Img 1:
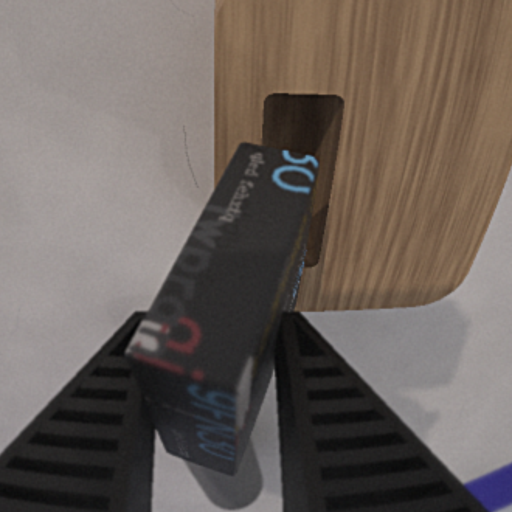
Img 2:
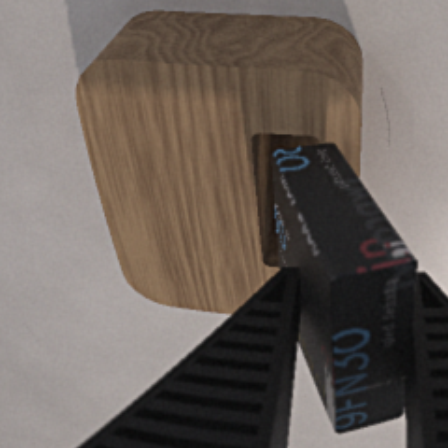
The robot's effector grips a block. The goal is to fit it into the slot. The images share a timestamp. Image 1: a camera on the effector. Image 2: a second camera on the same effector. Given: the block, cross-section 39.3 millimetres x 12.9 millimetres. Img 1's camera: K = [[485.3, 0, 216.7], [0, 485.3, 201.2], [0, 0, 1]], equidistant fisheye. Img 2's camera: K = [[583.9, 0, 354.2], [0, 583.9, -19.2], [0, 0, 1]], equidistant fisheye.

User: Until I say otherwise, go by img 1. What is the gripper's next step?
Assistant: Swing the block's tail end 21.8° to the right and 3.5° nearer to the camera, pivoting on its leading end. Move the block 6 mm to the right and 2 mm nearer to the camera. Then push it straight in.

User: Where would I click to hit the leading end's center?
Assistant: [272, 235]

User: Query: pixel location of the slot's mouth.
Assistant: [295, 191]

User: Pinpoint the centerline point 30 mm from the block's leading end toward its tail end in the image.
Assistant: [212, 383]

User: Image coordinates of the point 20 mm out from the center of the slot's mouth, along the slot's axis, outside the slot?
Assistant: [311, 265]

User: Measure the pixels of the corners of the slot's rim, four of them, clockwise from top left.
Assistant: [264, 93], [345, 95], [317, 267], [253, 268]

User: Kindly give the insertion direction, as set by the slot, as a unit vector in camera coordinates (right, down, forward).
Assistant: [0.00, -0.60, 0.80]

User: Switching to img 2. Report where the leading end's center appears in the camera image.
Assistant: [307, 228]

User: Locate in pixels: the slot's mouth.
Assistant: [288, 208]

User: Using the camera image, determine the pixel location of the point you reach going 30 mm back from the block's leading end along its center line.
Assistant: [356, 327]

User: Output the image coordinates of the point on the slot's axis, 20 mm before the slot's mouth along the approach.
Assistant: [276, 274]

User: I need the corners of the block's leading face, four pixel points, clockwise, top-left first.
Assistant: [270, 150], [336, 140], [338, 291], [282, 302]

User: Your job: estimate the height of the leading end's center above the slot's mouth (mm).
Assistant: 9 mm

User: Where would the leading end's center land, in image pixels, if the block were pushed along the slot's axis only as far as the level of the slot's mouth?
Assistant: [311, 199]

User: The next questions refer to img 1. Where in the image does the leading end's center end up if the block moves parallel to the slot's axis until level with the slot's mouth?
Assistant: [268, 204]

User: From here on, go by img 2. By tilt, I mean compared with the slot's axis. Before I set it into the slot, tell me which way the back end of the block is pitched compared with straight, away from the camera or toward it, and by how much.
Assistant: Toward the camera by 11.2°

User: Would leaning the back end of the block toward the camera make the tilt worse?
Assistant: Yes
